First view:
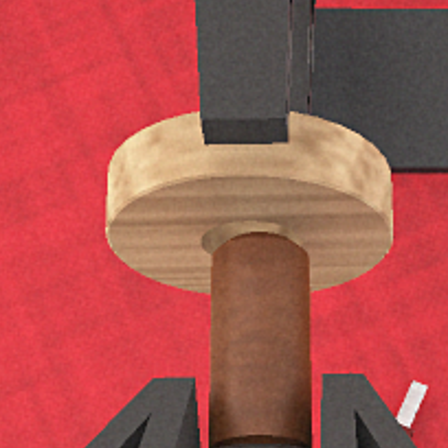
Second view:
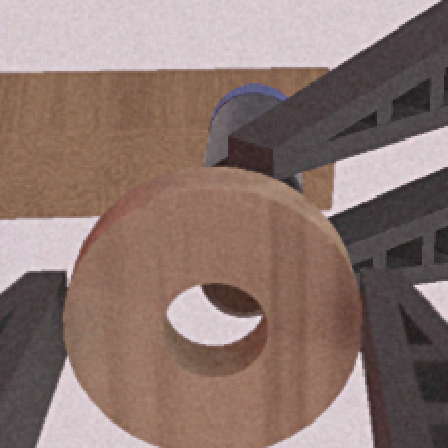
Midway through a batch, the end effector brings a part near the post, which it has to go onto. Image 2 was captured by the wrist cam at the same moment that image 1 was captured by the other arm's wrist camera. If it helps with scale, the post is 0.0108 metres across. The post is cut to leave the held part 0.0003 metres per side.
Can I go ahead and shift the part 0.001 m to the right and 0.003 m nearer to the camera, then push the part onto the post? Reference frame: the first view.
No. Swing the part's back end 4 deg further from the camera, pivoting on its leading end. Then make that move, and slide it straight on.
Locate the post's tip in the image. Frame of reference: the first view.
(260, 249)
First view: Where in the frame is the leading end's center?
(251, 243)
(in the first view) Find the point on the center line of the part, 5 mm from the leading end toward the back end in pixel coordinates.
(251, 203)
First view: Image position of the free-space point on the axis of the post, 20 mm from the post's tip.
(260, 98)
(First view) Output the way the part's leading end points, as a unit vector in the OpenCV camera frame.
[0.03, 0.96, -0.27]
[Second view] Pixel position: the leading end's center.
(214, 301)
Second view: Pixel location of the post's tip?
(243, 281)
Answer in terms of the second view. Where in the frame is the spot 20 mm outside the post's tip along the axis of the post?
(237, 363)
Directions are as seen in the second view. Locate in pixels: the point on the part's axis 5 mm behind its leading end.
(215, 320)
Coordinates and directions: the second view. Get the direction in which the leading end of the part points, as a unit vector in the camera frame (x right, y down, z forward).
[-0.09, -0.45, 0.89]
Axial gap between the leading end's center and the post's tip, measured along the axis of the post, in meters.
0.003 m
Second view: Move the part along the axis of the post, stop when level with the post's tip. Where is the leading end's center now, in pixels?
(216, 291)
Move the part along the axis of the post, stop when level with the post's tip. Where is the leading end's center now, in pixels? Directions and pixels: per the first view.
(251, 263)
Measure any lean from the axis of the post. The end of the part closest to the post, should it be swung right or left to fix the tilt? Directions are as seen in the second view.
It should be swung right.
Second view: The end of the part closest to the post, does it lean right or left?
It leans left.
